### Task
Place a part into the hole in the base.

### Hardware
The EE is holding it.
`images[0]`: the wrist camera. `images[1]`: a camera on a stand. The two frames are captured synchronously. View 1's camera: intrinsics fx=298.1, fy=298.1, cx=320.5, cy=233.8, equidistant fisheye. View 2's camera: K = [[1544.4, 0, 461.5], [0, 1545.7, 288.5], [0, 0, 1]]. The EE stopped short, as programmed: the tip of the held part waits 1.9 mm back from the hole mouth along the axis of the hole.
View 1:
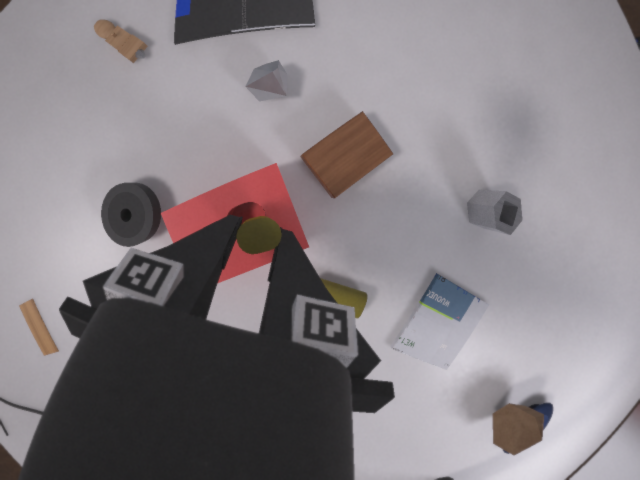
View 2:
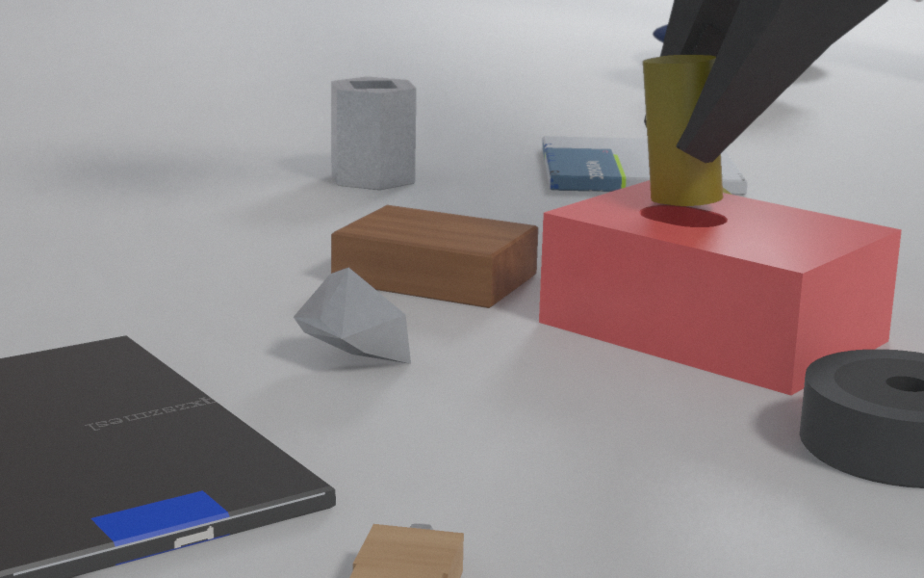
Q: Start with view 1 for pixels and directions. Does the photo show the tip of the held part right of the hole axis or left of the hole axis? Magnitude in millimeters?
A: right, 5.8 mm

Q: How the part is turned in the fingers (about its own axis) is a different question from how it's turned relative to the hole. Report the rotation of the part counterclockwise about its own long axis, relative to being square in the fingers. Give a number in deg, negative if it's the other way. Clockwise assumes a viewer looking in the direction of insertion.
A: 29

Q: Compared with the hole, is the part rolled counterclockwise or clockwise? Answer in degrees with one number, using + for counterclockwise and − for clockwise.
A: -8

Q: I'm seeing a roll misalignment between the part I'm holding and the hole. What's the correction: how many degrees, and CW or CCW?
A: 8° CCW

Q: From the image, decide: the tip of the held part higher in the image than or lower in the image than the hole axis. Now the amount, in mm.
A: lower, 5.2 mm

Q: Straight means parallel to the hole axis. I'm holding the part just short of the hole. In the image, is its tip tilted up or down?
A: Down

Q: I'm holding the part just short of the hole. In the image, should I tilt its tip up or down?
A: Up

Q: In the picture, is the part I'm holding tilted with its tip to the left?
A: Yes

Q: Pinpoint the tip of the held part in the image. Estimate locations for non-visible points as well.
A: (257,230)

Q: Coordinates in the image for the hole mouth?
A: (246,219)

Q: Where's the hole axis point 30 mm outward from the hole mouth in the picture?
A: (236,228)

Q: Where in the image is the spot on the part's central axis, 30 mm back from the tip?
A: (258,235)

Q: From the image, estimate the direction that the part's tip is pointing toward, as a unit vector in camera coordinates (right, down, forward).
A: [-0.22, -0.08, 0.97]

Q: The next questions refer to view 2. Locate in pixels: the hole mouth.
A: (683,215)

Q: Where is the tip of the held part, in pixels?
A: (686,198)

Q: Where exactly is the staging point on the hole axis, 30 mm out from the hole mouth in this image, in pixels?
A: (692,80)

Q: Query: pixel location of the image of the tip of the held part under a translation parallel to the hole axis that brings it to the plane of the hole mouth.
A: (686,207)

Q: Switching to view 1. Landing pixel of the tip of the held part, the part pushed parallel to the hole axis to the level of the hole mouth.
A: (258,229)

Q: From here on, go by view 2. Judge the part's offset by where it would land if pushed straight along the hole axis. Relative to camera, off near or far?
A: Far

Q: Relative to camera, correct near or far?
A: Near

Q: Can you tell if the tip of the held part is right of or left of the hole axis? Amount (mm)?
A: right, 0.5 mm
